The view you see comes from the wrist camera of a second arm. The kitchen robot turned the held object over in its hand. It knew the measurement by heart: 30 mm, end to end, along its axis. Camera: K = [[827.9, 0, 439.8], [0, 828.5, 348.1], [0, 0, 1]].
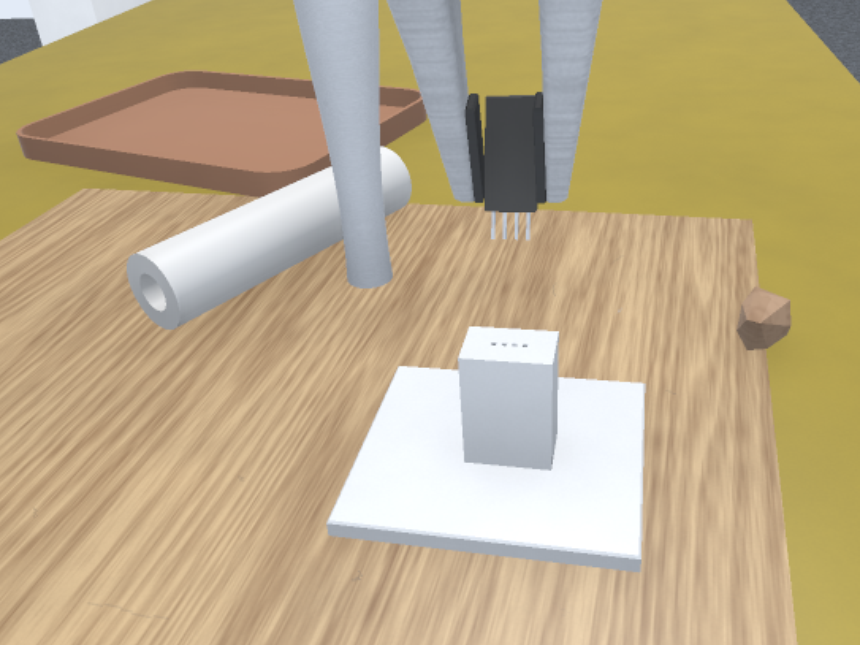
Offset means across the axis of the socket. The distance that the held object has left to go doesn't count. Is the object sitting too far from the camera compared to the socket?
No
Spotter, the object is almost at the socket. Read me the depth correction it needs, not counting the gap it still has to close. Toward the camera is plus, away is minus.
-3.1 mm
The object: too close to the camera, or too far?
Too close
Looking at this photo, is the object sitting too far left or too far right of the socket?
It's sitting too far right.
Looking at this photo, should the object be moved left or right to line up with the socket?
It should be moved left.
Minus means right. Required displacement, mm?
0.8 mm
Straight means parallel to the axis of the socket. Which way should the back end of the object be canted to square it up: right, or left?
It should be canted left.
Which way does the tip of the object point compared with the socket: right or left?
Left
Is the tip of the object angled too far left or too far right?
Too far left
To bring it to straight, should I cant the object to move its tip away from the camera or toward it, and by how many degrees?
Tip away from the camera, 15°
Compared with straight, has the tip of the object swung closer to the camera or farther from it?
closer
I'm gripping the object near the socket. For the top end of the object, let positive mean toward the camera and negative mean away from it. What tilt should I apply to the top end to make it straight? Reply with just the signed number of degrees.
15
